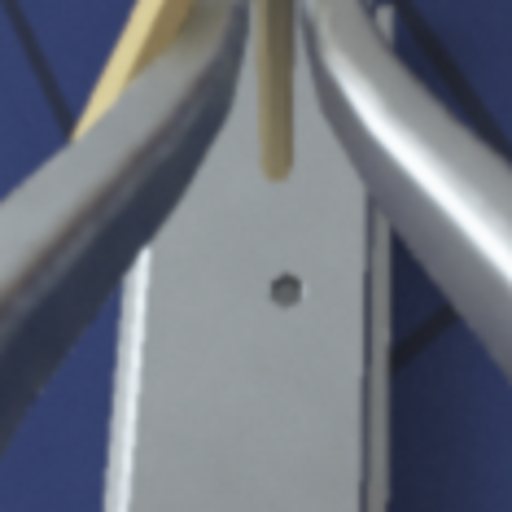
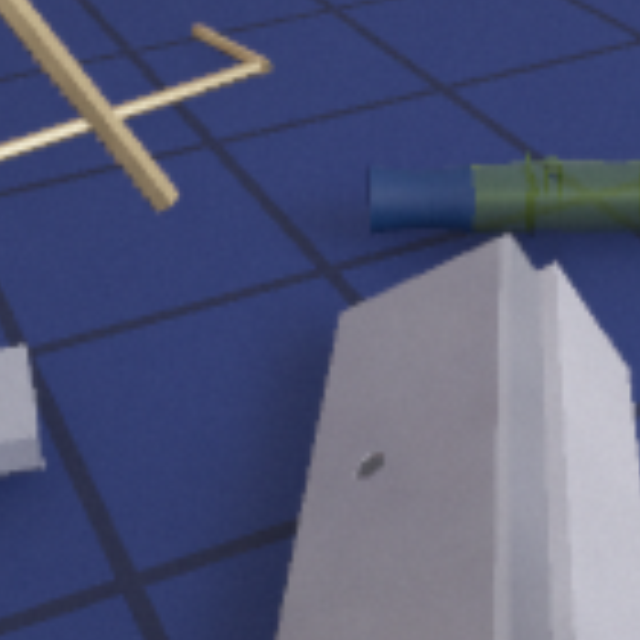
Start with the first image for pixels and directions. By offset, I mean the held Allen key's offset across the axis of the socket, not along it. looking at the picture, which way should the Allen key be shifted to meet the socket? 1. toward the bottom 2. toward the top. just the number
1
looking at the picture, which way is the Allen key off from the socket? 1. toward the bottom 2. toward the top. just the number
2
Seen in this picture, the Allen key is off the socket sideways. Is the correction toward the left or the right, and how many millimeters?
Toward the right, 1 mm
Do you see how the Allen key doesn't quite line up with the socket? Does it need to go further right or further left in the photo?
It needs to go further right.
